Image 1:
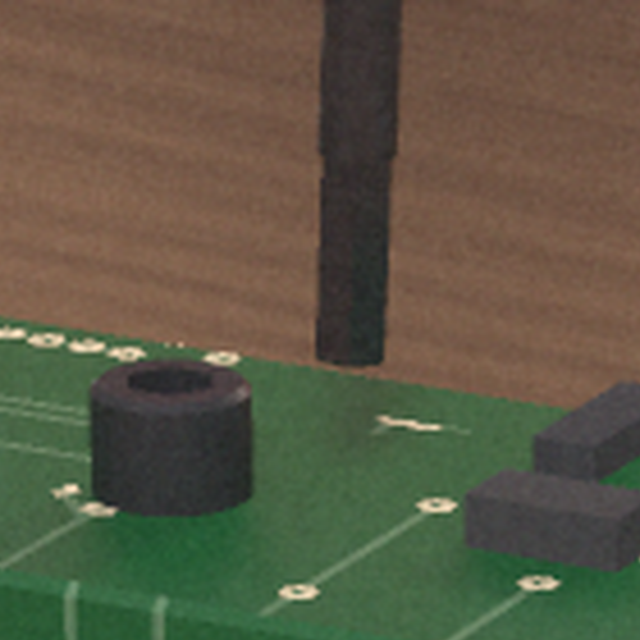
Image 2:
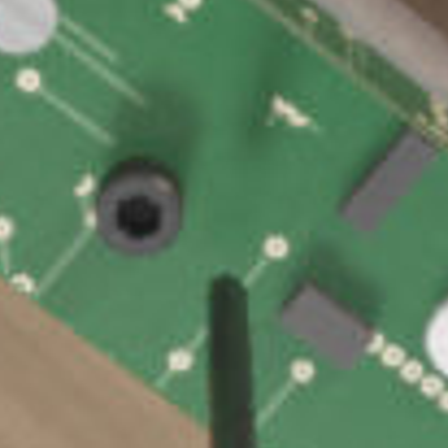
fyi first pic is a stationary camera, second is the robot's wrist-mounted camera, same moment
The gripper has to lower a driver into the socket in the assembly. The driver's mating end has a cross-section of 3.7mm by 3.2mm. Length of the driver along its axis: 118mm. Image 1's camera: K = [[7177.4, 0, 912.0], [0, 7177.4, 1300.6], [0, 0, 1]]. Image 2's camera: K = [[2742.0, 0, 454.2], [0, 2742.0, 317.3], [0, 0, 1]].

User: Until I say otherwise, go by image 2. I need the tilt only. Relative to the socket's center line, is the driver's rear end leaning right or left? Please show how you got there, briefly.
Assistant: Tip at (225, 291)
20 mm back along its center line: (230, 382)
If it were straight, that would be at (221, 374)
The difference has a component of 10.2 px right
At about 12.56 px/mm, that's 10.2 / 12.56 = 0.8 mm
Its rear end leans asin(0.8 / 20) = 2° that way, so its tip points left
Answer: right

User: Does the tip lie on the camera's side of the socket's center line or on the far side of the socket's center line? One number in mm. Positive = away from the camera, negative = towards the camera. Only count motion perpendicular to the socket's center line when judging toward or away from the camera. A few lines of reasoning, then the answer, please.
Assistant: Image 2: tip at (225, 291), socket at (138, 217)
Image 1: tip at (350, 357), socket at (170, 381)
Let g be the gap along the axis, d the offset away from image 2's camera, and s the offset to the right in image 2
s ≈ 8.2 mm
In image 2 it looks 5.1 mm out along the axis: 0.31 g + 0.95 d - 0.05 s = 5.1
In image 1 it looks 1.0 mm out along the axis: 0.95 g - 0.3 d + 0.01 s = 1.0
Solving: g = 2.5 mm, d = 5.0 mm
Answer: 5.0

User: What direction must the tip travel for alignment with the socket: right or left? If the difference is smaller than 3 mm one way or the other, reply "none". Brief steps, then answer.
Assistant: Tip at (225, 291), socket at (138, 217)
Gap along the axis ≈ 2.6 mm
Pushed straight in, it lands at (226, 281)
Its miss has a component of 94.6 px right
Scale that way ≈ 11.55 px/mm
Offset = 94.6 / 11.55 = 8.2 mm
Answer: left

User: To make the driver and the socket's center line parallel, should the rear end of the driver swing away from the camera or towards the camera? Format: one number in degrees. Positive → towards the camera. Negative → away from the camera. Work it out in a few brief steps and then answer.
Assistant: If it were straight, the driver would be seen about 19° from end-on
It's seen about 21° from end-on
Its rear end leans 21 - 19 = 2° away from the camera, so its tip points towards the camera
Answer: 2
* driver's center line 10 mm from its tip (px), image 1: (357, 152)
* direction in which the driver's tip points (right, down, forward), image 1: [-0.07, 0.89, 0.44]
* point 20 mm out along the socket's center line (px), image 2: (125, 294)
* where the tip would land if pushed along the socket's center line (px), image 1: (350, 410)
